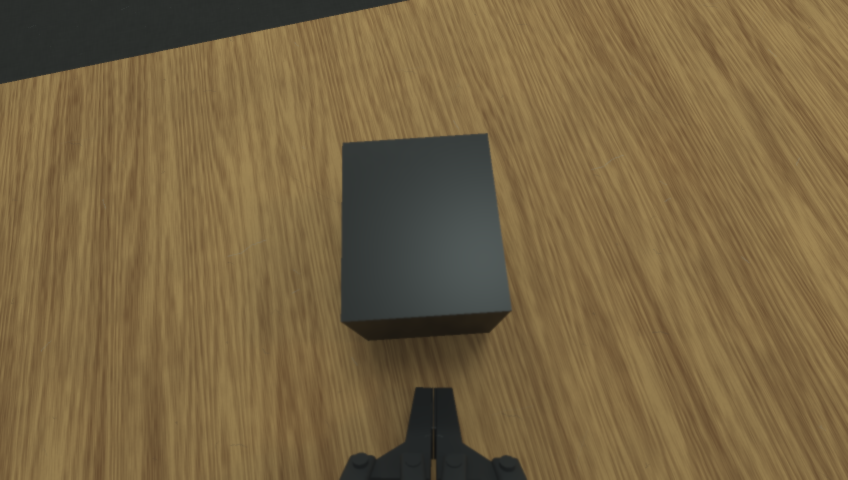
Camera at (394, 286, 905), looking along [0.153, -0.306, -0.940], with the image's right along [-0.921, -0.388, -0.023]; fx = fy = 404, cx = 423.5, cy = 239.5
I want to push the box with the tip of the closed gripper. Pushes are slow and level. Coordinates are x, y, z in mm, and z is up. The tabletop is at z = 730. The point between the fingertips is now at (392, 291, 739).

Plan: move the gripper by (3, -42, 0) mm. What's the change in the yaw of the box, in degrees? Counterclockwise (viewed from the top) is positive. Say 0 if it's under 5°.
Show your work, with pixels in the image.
The push goes from (433, 401) to (465, 298).
In the image, it goes mostly up.
The center of mass is at (422, 246). Projected to the push's height, it's at (423, 259).
The push's line passes right of the center of mass.
Pushing up, right of the center of mass, turns it counterclockwise.
Answer: 15
